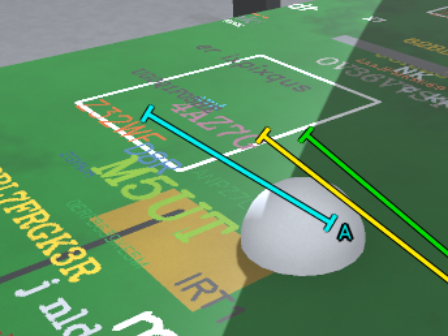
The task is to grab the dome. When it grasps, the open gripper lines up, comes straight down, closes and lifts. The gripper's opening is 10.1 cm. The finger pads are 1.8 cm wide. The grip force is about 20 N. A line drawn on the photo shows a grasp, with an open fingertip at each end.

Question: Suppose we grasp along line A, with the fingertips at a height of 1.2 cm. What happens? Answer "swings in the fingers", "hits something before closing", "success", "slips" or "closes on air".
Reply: hits something before closing
